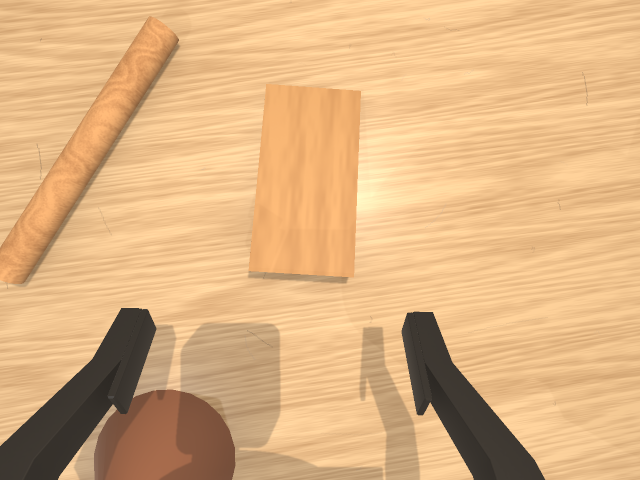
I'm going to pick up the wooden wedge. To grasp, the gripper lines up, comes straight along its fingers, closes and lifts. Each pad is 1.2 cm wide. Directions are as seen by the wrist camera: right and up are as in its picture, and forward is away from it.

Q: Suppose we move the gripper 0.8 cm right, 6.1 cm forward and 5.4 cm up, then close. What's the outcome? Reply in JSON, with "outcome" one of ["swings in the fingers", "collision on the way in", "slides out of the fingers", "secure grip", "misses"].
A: {"outcome": "secure grip"}

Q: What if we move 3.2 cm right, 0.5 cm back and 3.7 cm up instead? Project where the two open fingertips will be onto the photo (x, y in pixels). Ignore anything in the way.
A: (240, 214) and (499, 219)

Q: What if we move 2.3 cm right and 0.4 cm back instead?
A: (214, 320) and (471, 323)

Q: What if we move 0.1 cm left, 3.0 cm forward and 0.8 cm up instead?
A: (179, 286) and (386, 289)

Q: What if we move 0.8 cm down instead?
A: (152, 341) and (403, 344)
